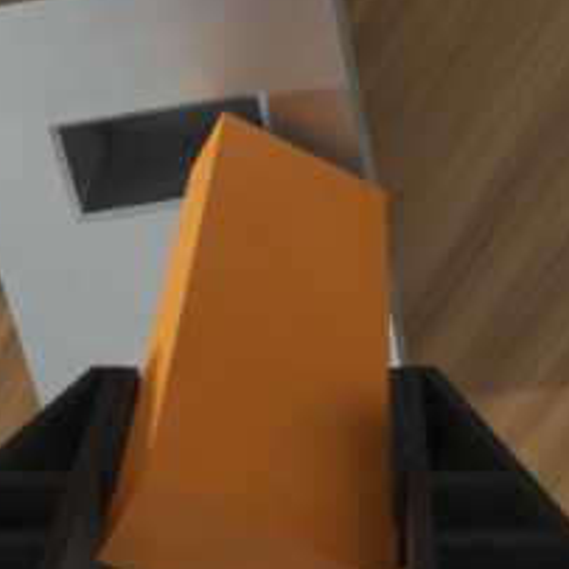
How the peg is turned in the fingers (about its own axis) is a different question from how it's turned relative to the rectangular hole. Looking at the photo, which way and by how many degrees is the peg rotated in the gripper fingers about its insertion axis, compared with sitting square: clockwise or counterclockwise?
clockwise, 29°

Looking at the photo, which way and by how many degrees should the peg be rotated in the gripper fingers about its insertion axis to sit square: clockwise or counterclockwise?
counterclockwise, 29°

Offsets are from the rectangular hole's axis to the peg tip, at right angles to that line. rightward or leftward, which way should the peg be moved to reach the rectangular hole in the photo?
leftward

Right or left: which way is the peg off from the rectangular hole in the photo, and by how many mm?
Right, 16 mm

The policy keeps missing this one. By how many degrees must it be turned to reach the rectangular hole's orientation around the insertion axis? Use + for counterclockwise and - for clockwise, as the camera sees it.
39°

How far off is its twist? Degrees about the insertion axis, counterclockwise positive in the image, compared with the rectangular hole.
-39

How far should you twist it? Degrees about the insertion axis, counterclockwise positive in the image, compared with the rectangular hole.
+39
